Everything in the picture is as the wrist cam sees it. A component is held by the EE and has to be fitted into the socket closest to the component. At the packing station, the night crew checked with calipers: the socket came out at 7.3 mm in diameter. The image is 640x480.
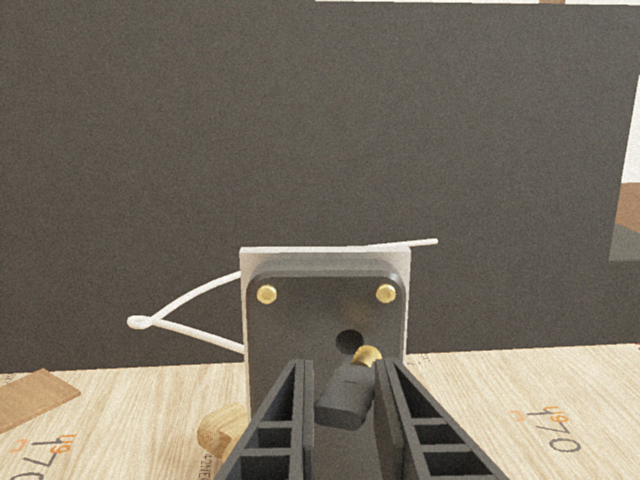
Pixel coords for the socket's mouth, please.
(349, 342)

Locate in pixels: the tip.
(369, 356)

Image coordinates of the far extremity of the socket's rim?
(351, 354)

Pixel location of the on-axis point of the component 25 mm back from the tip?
(341, 408)

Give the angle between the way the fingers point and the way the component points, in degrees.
19°

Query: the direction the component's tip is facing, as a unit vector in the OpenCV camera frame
[0.30, -0.23, 0.93]

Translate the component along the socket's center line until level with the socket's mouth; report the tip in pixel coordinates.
(366, 342)

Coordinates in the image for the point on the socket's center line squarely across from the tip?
(351, 356)

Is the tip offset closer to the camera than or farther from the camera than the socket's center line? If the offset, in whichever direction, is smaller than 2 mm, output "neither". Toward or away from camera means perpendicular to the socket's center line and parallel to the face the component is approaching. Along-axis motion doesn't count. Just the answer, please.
neither

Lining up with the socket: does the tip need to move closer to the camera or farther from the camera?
closer

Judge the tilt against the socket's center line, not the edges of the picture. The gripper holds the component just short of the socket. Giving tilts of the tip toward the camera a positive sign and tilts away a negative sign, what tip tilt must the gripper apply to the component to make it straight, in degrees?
+7°

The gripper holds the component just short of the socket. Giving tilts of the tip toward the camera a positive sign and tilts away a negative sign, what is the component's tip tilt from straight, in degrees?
-7°

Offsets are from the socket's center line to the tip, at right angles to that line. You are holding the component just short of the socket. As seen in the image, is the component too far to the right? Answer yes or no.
Yes

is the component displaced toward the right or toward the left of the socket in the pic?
toward the right

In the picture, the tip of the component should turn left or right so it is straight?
left

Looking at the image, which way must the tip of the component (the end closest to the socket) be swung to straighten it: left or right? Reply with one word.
left
